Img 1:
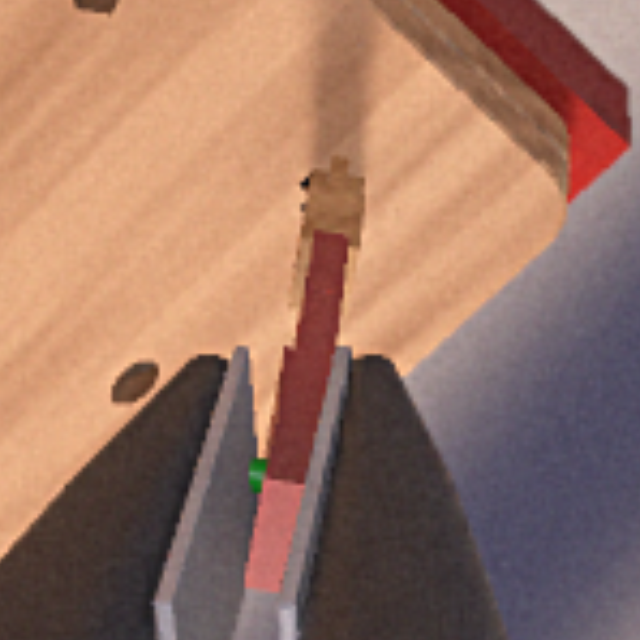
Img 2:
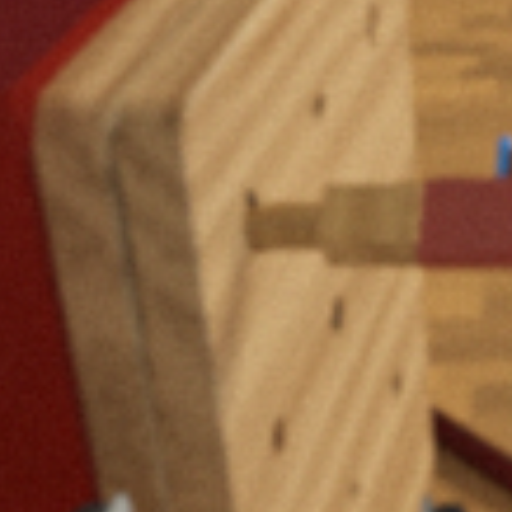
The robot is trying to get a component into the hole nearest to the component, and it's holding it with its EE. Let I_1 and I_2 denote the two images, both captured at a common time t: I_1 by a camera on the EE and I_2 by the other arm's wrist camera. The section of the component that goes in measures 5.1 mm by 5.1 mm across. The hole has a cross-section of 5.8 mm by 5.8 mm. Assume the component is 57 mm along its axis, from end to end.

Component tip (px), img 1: (337, 180)
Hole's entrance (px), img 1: (328, 196)
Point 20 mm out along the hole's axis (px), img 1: (303, 289)
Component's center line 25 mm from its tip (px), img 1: (318, 315)
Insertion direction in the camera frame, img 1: [0.00, -0.47, 0.88]
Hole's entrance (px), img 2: (251, 214)
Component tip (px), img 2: (250, 228)
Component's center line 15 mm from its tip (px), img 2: (387, 225)
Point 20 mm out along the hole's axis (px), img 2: (434, 224)
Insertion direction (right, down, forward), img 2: [-0.99, -0.08, 0.14]
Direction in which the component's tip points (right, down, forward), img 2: [-0.99, -0.01, 0.17]
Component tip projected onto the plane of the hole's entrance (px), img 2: (247, 227)
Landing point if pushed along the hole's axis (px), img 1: (337, 178)

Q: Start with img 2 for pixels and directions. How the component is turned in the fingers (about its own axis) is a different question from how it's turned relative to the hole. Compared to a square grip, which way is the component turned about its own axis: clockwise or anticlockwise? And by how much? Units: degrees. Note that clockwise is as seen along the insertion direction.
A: Clockwise, 13°

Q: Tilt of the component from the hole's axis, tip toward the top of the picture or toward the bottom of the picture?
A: Down

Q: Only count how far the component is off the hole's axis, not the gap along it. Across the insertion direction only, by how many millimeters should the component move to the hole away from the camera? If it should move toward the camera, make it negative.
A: +1 mm

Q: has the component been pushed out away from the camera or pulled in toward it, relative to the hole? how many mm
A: pulled in toward the camera, 1 mm

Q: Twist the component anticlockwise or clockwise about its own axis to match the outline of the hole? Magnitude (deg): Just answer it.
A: Clockwise, 32°

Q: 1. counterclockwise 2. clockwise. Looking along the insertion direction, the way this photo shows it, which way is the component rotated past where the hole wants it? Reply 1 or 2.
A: 1

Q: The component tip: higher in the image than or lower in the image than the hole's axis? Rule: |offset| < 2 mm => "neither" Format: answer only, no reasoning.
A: neither

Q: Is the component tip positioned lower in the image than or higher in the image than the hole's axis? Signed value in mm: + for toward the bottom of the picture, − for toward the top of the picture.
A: +1

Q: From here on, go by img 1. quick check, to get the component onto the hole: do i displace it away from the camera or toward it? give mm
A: away from the camera, 2 mm

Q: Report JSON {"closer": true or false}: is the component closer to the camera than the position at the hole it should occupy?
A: {"closer": true}
